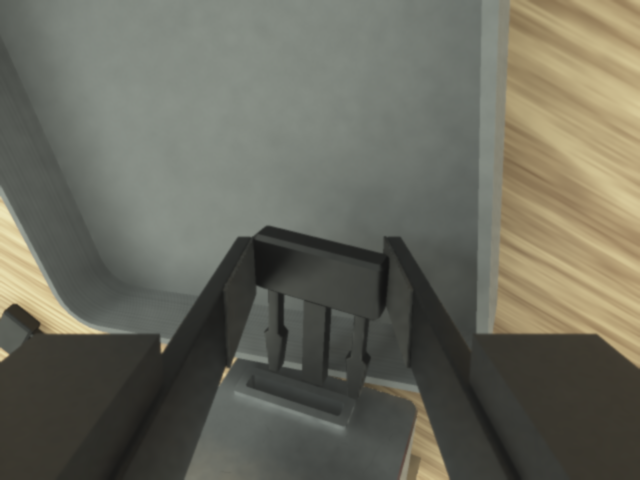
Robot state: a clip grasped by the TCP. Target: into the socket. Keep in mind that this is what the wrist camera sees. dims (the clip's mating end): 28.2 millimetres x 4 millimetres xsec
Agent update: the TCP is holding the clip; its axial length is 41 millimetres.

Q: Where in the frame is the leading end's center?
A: (314, 379)
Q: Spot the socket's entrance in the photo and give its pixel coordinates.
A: (294, 394)
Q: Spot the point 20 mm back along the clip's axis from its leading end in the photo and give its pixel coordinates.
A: (317, 317)
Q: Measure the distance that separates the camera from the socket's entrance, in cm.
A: 15.7 cm
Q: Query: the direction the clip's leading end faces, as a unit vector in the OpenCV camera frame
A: [-0.04, 0.88, 0.47]
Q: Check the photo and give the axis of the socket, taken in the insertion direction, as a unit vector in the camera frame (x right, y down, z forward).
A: [0.00, 0.81, 0.58]
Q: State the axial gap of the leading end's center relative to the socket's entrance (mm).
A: 13.2 mm
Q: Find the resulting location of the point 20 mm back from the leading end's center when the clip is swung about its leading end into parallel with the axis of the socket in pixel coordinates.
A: (314, 324)
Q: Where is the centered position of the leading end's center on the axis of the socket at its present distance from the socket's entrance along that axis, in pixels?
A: (292, 363)
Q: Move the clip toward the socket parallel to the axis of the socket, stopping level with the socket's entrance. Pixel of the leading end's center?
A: (315, 410)
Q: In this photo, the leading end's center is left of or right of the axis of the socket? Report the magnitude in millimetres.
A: Right, 5.7 mm
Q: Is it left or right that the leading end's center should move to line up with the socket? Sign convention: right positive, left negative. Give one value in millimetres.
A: -5.7
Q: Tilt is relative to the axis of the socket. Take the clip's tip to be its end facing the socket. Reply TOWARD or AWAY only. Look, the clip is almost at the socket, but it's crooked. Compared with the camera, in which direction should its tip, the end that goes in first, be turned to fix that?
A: AWAY
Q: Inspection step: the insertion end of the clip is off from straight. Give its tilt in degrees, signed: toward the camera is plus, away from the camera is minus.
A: 7°
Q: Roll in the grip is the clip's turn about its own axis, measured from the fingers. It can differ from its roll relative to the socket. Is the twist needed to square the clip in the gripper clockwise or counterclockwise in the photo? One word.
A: counterclockwise
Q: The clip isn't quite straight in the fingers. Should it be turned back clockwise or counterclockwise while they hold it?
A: It should be turned back counterclockwise, 24 degrees.
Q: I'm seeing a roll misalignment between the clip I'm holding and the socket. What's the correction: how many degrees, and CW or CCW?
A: 3° CCW
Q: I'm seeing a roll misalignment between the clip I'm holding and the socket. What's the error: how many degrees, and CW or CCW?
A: 3° CW
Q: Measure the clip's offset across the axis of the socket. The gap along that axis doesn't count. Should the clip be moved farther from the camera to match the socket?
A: Yes
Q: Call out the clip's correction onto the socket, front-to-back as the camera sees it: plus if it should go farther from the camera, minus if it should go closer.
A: +5.5 mm
